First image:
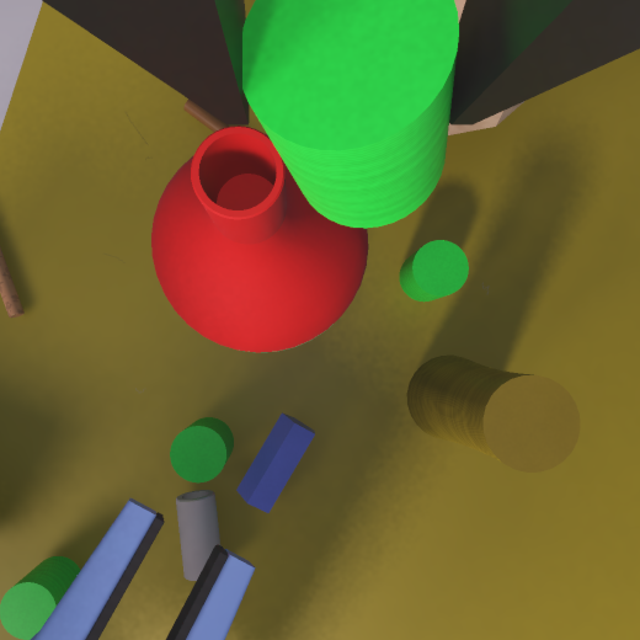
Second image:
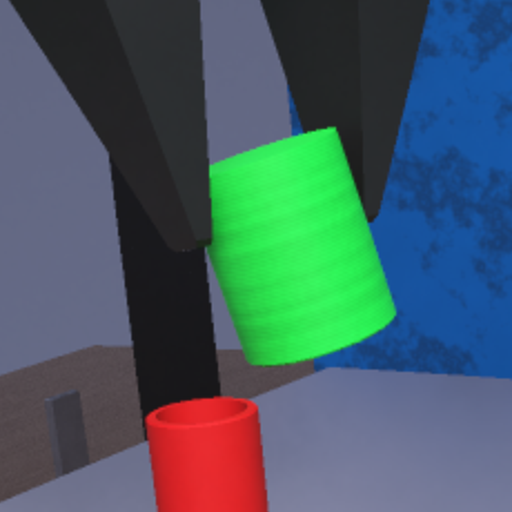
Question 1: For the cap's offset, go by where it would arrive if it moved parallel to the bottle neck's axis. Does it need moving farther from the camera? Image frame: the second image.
No.
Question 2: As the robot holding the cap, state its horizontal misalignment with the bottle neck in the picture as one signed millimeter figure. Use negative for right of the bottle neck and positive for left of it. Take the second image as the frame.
-14.3 mm
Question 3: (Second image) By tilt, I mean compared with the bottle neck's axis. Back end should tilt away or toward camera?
away
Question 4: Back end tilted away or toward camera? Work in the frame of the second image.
toward
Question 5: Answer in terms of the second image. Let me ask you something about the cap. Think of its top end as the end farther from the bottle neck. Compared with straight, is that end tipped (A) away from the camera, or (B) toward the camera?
B
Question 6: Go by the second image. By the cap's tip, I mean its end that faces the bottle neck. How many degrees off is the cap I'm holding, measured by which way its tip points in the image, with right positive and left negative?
13.3°
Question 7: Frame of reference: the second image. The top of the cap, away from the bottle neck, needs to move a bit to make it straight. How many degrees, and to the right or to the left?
13.3° to the right
